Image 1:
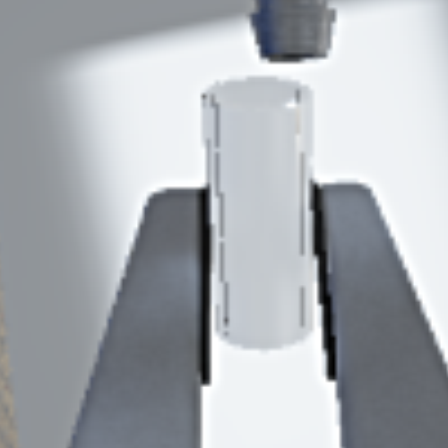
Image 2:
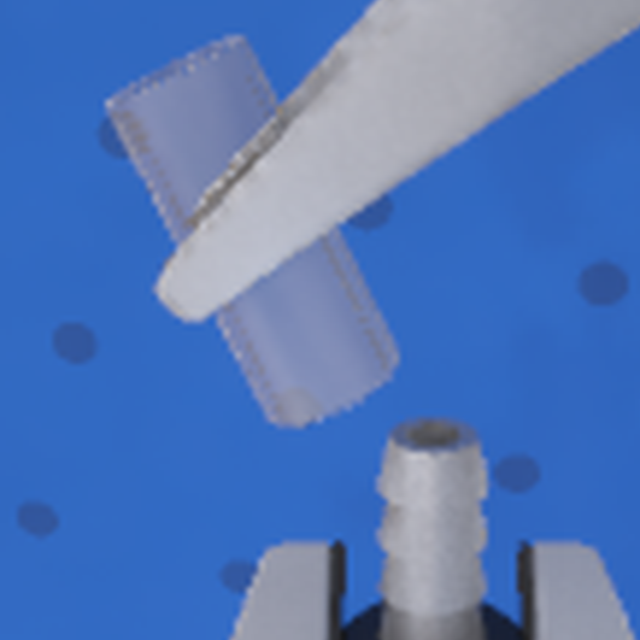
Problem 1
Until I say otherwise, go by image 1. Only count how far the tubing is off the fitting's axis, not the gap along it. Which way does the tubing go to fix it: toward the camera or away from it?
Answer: Toward the camera, 8.4 mm.
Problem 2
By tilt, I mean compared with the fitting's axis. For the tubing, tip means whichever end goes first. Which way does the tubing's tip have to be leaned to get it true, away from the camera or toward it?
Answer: Away
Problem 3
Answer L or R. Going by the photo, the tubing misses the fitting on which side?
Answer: L
